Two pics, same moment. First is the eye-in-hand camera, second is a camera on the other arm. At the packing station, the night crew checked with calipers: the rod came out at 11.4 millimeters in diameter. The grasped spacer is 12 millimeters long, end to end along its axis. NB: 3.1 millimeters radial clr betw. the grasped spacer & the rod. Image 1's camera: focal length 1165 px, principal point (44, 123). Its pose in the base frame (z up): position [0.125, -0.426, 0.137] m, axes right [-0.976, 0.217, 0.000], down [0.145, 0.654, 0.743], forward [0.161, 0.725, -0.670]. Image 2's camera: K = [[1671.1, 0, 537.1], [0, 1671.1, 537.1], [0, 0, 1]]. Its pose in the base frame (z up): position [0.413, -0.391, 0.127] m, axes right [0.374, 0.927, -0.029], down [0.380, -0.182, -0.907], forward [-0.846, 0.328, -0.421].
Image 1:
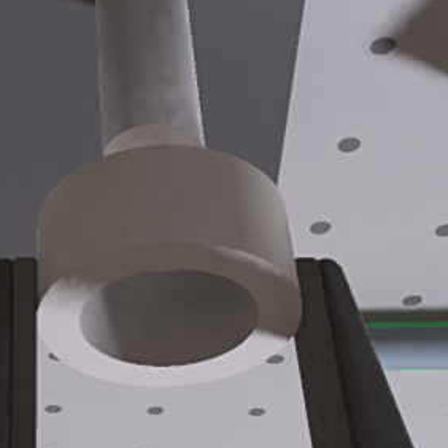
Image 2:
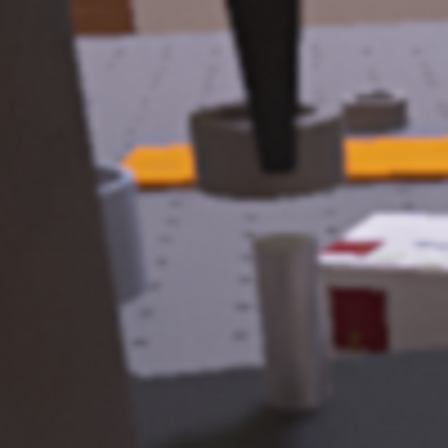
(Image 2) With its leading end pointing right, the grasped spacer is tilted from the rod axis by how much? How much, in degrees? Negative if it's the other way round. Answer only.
0
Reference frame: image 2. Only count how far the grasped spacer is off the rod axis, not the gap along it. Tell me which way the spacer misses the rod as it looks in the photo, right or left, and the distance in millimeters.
Left, 1.1 millimeters
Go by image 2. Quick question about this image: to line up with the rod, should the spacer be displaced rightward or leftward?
It should be displaced rightward.
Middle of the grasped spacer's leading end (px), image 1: (160, 223)
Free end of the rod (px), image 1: (153, 158)
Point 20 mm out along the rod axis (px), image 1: (166, 311)
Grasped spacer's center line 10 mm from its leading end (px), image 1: (167, 304)
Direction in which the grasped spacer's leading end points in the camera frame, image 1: [0.00, -0.74, 0.67]
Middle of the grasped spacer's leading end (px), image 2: (272, 183)
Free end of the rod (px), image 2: (284, 240)
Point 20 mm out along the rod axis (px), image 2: (273, 123)
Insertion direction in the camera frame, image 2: [0.03, 0.91, 0.42]
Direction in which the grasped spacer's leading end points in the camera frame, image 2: [0.03, 0.91, 0.42]
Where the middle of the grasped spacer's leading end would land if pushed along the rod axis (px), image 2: (278, 240)
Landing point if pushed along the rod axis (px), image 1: (154, 151)
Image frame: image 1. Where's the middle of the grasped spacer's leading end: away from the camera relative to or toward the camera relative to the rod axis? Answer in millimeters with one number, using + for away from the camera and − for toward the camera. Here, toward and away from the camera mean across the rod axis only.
-1.1
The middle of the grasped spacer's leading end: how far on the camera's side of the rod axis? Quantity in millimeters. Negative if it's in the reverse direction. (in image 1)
+1.1
